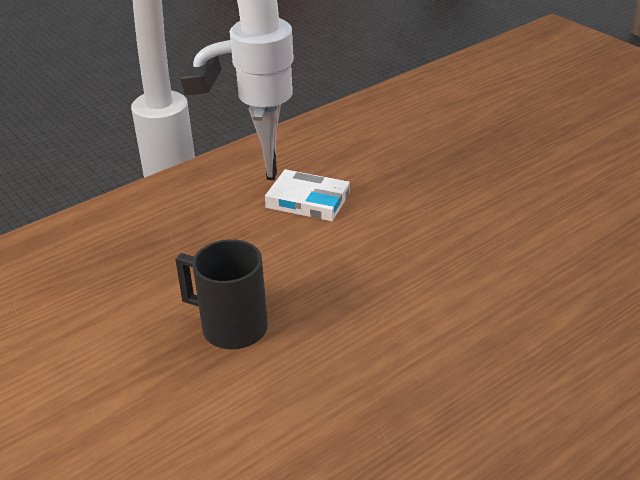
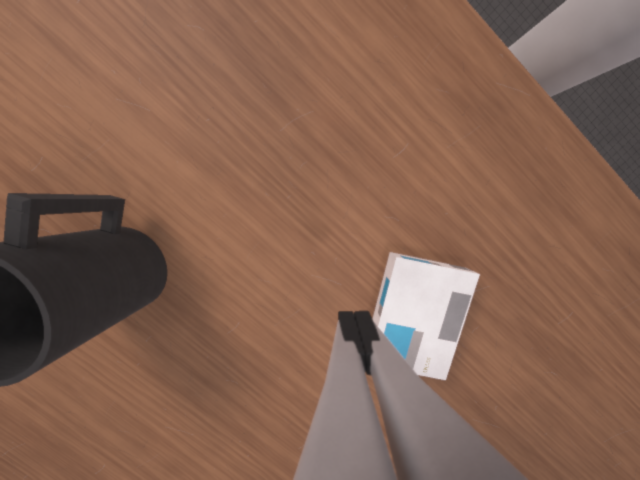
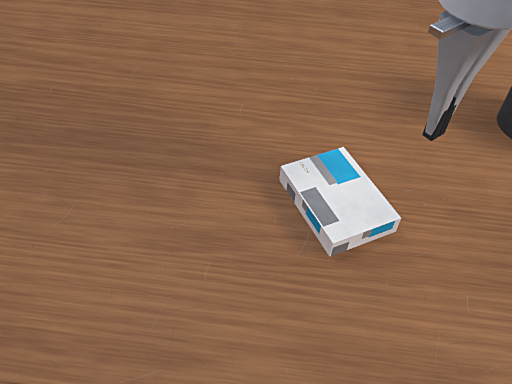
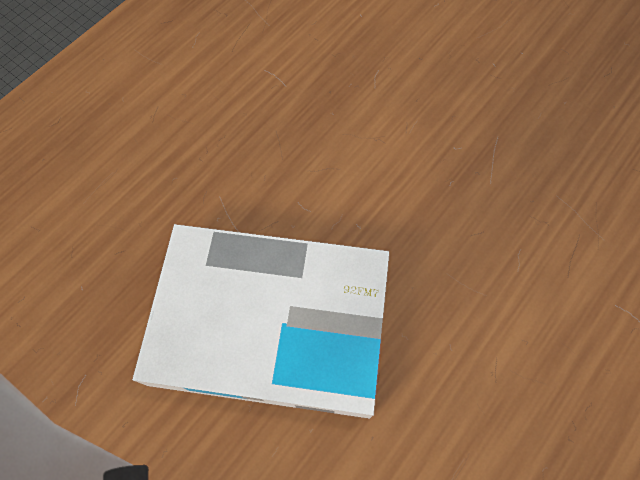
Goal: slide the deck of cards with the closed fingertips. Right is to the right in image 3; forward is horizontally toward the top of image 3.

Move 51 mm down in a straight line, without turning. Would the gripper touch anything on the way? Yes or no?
No
